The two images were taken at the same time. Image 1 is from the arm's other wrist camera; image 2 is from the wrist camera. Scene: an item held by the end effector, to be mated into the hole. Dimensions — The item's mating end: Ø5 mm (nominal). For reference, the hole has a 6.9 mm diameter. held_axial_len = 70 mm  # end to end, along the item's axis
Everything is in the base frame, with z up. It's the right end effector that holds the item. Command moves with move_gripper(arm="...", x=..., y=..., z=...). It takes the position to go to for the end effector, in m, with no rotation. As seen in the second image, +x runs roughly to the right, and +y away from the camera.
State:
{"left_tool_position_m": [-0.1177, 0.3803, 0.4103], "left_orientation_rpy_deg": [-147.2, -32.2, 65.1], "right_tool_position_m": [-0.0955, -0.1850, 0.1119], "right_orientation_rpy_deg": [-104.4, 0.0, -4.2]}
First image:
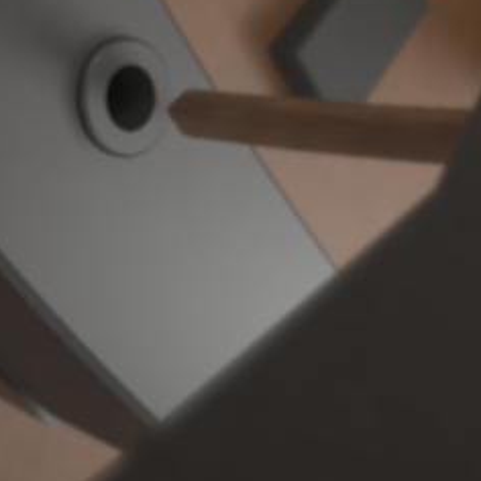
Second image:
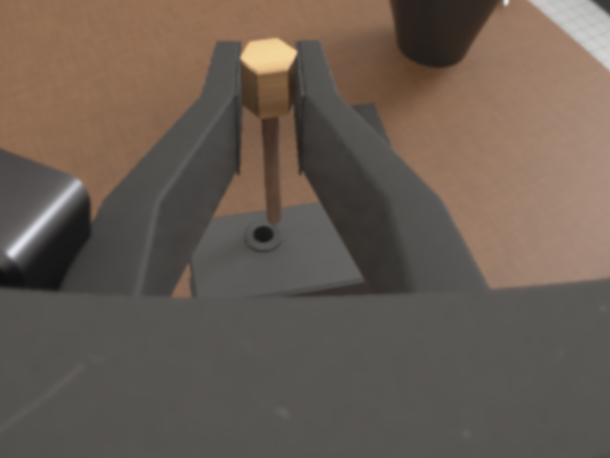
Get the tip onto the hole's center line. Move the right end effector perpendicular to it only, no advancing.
move_gripper(arm="right", x=-0.0993, y=-0.1882, z=0.1119)
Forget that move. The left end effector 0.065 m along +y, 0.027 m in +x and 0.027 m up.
move_gripper(arm="left", x=-0.0907, y=0.4453, z=0.4373)
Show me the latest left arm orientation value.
[-147.2, -32.2, 65.1]
